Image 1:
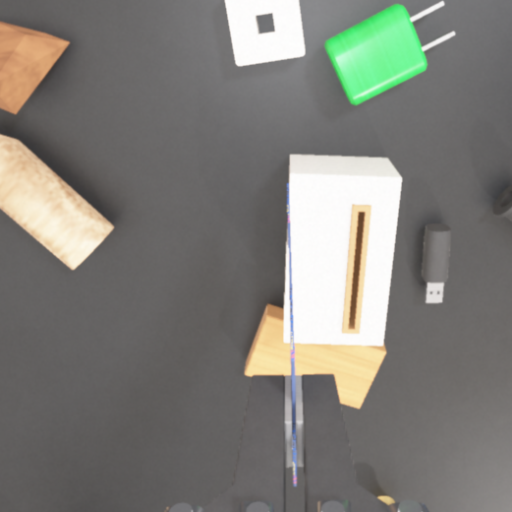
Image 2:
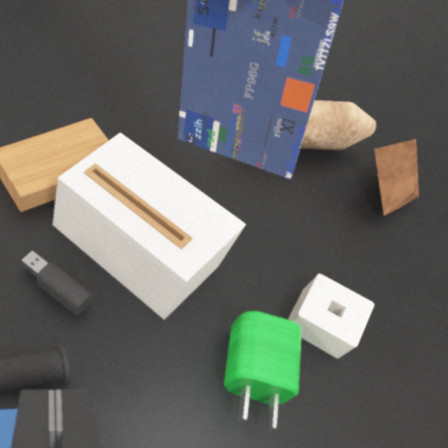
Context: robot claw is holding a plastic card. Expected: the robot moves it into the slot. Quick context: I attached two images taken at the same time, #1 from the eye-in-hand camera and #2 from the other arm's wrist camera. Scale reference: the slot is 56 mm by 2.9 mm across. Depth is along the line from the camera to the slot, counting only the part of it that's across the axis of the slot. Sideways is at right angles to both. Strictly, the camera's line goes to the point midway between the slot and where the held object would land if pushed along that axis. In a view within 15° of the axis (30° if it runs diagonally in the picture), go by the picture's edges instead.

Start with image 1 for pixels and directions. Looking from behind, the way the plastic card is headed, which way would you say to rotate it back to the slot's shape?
Clockwise.
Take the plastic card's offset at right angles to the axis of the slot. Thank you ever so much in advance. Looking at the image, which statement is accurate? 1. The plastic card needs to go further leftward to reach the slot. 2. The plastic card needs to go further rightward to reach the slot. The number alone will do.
2
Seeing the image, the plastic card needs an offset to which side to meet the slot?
The right
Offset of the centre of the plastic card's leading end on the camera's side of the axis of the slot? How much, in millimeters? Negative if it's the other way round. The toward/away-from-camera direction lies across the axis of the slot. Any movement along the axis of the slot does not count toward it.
27.3
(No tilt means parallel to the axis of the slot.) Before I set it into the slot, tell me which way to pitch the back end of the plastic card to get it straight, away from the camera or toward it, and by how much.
Toward the camera by 14.8°
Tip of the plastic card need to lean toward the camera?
No
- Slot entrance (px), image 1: [356, 273]
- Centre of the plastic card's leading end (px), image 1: [289, 245]
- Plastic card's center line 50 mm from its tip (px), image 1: [291, 336]
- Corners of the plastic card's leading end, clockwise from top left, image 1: [287, 186], [289, 186], [291, 295], [289, 296]
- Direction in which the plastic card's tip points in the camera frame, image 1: [-0.01, -0.61, 0.79]
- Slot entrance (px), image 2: [136, 202]
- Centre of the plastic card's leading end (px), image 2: [231, 157]
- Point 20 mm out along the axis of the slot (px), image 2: [146, 173]
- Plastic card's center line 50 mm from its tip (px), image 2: [251, 42]
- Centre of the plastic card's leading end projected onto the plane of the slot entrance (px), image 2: [211, 196]
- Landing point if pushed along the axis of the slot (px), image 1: [289, 223]
